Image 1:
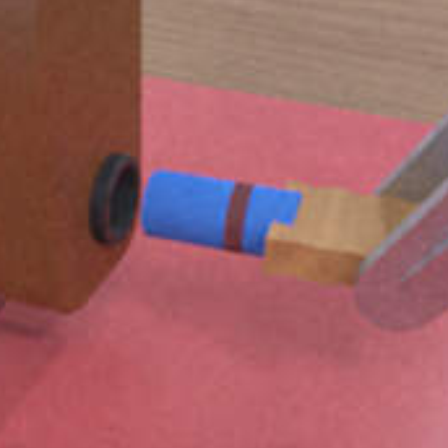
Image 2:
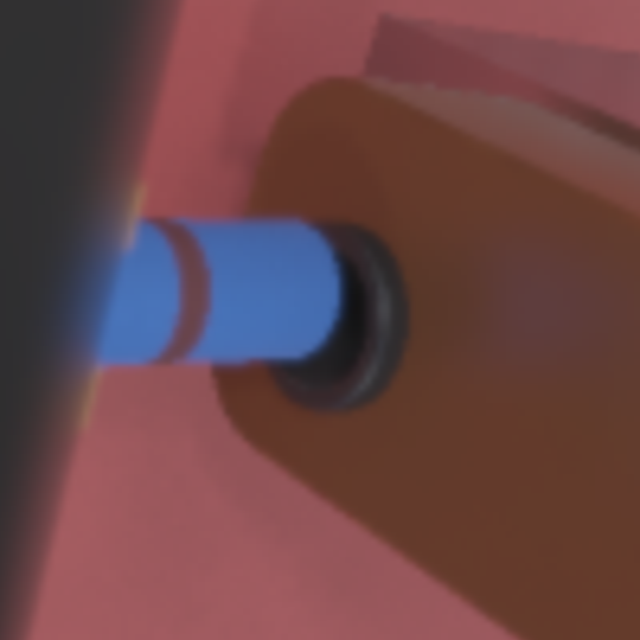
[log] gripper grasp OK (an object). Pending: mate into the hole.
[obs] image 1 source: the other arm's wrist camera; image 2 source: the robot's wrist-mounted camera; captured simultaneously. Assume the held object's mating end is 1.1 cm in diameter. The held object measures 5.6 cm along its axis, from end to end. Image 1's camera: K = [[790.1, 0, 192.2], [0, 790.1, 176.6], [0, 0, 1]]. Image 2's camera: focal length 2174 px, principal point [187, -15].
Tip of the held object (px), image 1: [151, 202]
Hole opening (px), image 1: [124, 201]
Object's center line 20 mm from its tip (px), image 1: [274, 224]
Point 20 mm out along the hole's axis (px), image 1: [239, 223]
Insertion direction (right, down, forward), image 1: [-0.95, -0.17, 0.28]
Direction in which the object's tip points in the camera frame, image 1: [-0.96, -0.16, 0.23]
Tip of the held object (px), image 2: [294, 288]
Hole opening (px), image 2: [316, 315]
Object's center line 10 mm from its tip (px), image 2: [198, 290]
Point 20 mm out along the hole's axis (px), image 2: [130, 310]
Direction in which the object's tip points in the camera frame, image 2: [0.78, 0.07, 0.62]
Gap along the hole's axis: 6 mm
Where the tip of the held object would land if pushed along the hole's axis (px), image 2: [349, 290]
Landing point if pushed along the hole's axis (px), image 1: [116, 195]
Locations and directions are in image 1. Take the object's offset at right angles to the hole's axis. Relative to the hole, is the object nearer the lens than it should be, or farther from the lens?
Nearer
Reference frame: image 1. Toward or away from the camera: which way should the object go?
Away from the camera
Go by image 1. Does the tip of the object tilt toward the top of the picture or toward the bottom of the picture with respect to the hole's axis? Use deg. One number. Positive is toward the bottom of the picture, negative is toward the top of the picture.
1.0
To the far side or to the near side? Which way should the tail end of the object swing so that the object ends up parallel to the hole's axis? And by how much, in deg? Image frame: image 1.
Near side, 2.7°
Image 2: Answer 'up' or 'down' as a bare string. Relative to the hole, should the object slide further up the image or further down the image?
down
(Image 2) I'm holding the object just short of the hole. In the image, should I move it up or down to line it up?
down
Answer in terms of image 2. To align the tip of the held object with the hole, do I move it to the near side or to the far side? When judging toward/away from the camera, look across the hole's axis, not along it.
Far side
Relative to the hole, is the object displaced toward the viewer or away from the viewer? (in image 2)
Toward the viewer
